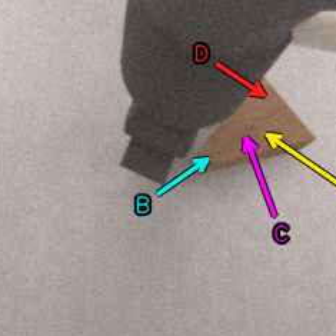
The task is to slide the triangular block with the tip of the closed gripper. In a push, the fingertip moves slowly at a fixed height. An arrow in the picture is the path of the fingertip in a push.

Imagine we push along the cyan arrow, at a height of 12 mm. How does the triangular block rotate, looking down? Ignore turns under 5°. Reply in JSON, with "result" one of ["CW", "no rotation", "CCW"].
{"result": "no rotation"}
